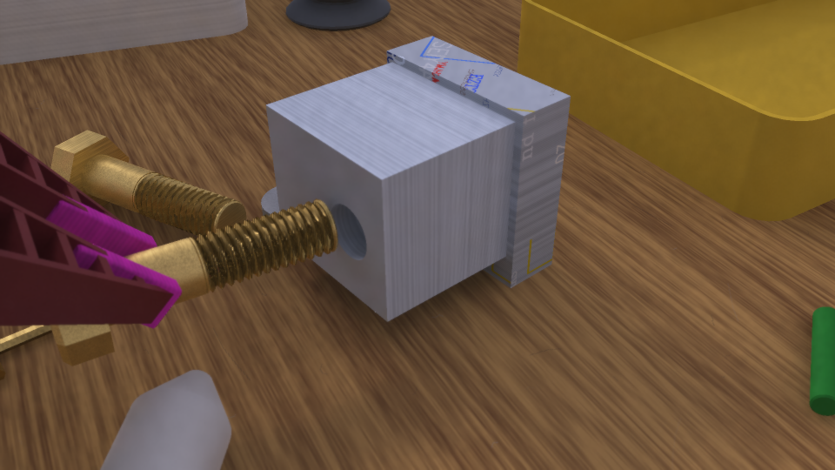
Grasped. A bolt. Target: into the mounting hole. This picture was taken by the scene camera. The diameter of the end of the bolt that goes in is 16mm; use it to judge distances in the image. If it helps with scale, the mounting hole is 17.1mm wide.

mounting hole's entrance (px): (348, 232)
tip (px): (326, 225)
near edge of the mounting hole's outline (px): (361, 226)
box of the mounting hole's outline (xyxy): [330, 203, 366, 259]
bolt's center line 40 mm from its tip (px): (187, 269)
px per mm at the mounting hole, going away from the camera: 1.6
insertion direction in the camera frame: [0.77, -0.38, 0.52]
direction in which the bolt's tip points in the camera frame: [0.86, -0.29, 0.42]

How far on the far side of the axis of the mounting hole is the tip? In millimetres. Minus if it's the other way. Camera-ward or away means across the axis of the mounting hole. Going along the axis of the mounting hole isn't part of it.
3

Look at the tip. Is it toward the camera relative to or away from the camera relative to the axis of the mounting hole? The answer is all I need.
away

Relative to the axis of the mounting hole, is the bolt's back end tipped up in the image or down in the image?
up

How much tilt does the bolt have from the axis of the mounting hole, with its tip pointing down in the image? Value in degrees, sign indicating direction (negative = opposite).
6

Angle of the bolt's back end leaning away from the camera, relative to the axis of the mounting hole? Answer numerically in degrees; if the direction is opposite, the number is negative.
7

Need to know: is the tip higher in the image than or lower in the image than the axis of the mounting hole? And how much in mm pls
higher, 4 mm
